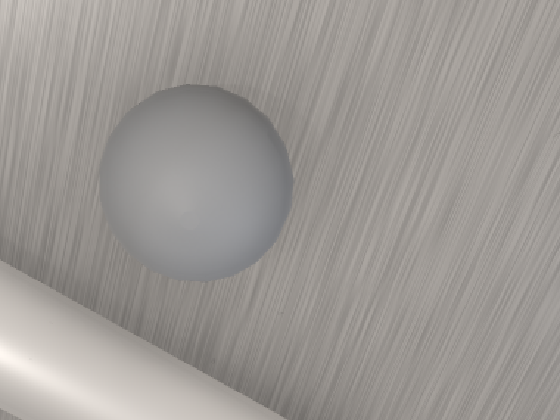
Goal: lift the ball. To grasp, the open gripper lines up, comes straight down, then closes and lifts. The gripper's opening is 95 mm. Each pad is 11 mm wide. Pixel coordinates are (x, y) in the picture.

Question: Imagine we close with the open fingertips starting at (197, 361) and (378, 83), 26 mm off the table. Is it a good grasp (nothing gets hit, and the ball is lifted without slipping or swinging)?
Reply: No.
